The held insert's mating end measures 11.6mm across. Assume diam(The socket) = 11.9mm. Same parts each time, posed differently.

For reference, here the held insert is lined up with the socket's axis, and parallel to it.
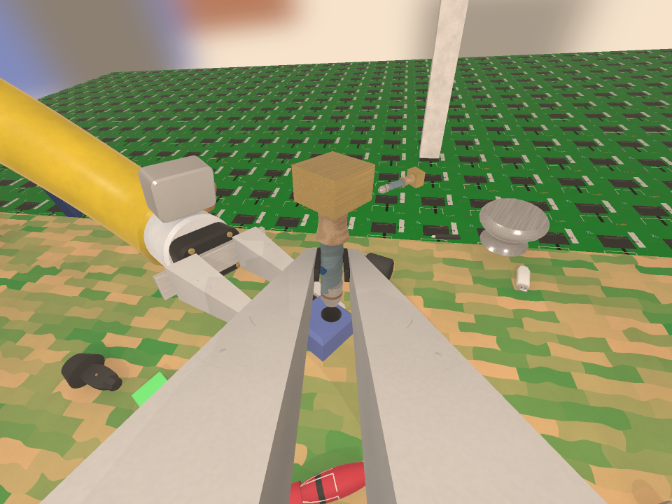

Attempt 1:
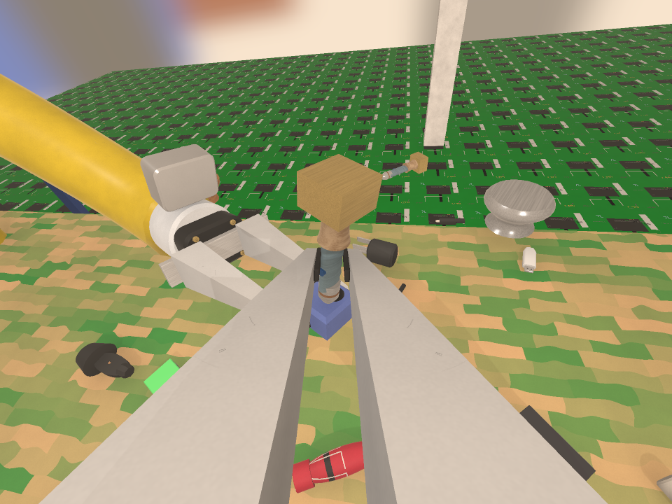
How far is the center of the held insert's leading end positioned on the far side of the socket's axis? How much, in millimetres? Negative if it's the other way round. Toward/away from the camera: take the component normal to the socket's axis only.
-4.1
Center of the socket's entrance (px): (334,294)
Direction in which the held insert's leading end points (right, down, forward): [-0.07, 0.73, 0.68]

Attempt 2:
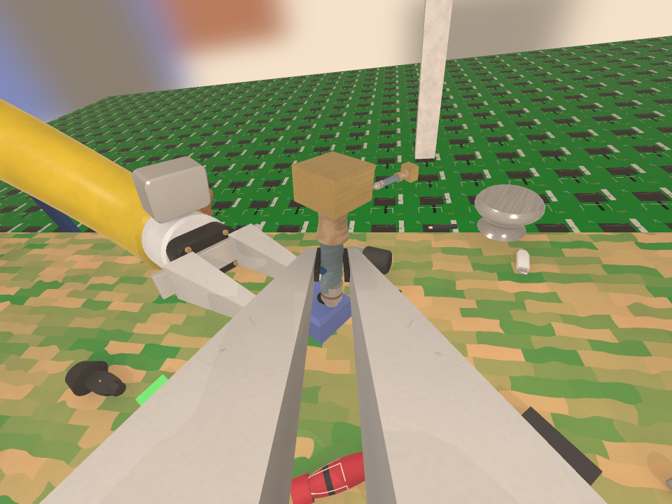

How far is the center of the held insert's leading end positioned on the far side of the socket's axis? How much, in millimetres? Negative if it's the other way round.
-5.8
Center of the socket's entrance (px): (327,297)
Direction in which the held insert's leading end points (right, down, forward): [-0.01, 0.81, 0.59]

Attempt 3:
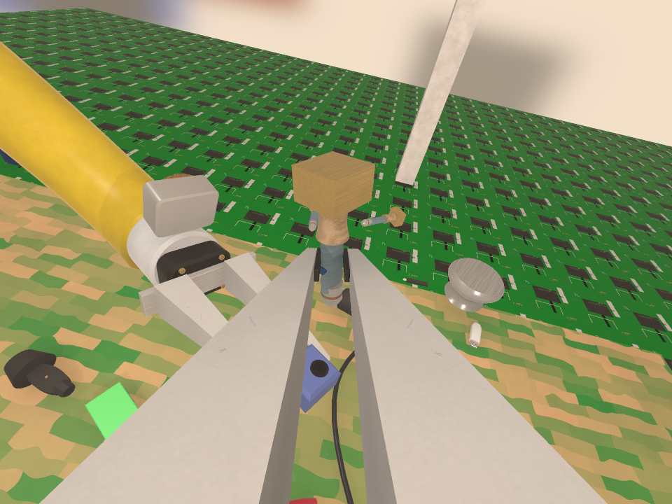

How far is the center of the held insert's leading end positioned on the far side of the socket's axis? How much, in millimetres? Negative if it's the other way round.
9.1
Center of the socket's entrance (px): (319,368)
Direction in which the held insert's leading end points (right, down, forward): [-0.01, 0.81, 0.59]

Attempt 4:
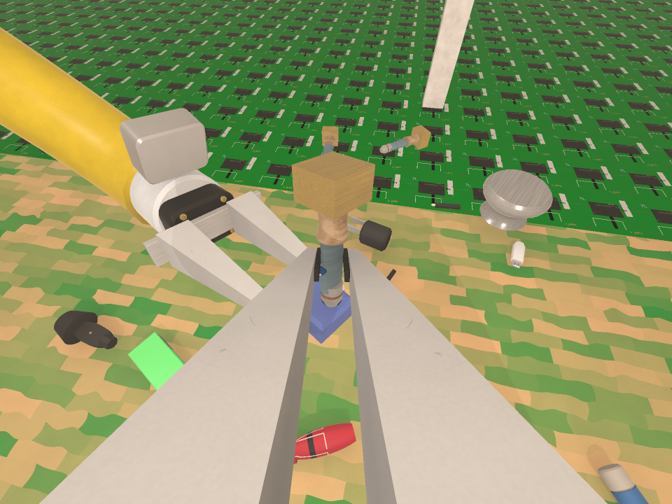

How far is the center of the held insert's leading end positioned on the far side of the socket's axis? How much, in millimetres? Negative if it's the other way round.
-3.9
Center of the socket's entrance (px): (331,297)
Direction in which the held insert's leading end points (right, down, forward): [-0.01, 0.81, 0.59]

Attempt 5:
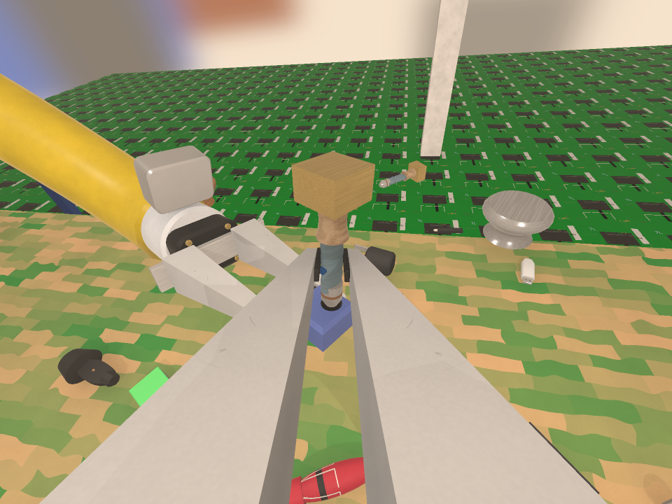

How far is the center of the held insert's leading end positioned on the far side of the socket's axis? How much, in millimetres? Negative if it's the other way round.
0.0
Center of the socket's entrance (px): (331,303)
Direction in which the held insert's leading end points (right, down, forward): [-0.01, 0.81, 0.59]

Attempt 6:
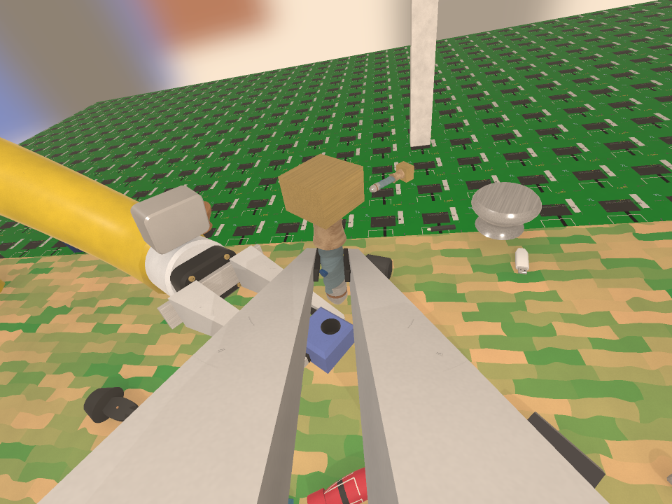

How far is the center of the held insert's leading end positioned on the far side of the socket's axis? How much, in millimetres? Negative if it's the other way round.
3.2
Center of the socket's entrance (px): (330,326)
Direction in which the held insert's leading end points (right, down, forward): [0.10, 0.74, 0.66]

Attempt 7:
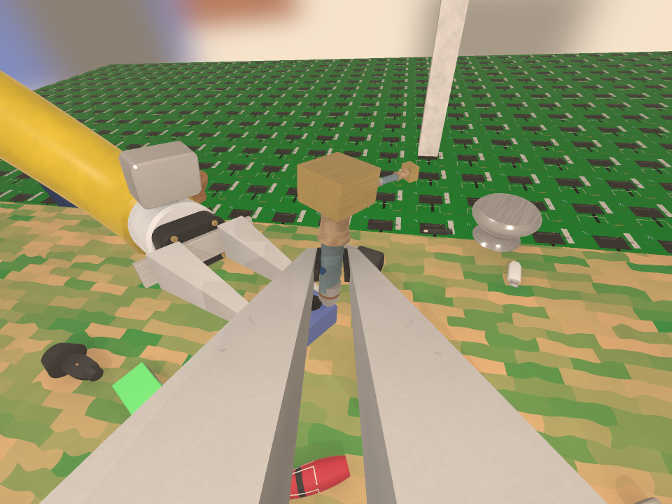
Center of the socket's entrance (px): (311,302)
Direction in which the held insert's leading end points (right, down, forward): [-0.06, 0.79, 0.61]
